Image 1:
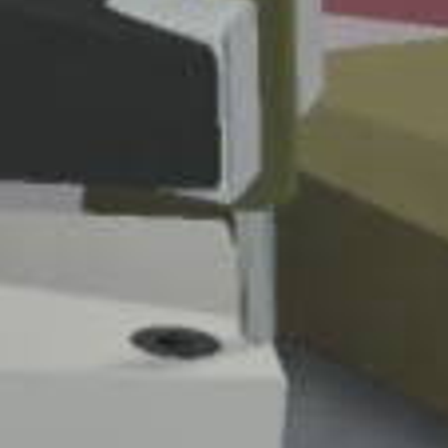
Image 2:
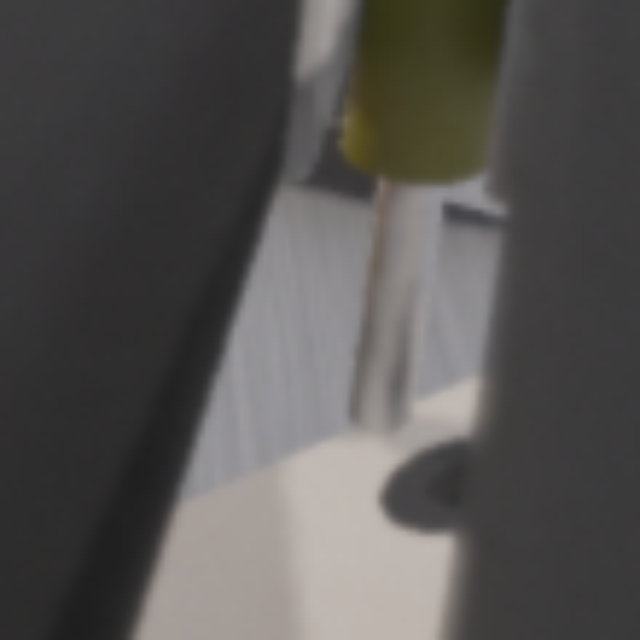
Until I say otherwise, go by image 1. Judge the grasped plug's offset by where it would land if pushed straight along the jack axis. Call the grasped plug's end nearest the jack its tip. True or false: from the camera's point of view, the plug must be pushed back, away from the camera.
False
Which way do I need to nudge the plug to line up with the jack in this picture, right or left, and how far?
Left, 8 mm
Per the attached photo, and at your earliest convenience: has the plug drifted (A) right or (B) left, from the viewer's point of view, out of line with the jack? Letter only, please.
A
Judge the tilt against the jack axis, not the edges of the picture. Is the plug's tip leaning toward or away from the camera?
It's leaning away from the camera.
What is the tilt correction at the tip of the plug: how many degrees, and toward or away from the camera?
15° toward the camera
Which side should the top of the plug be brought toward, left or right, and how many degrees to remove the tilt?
Right, 6°
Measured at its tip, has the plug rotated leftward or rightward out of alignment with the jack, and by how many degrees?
Rightward, 6°
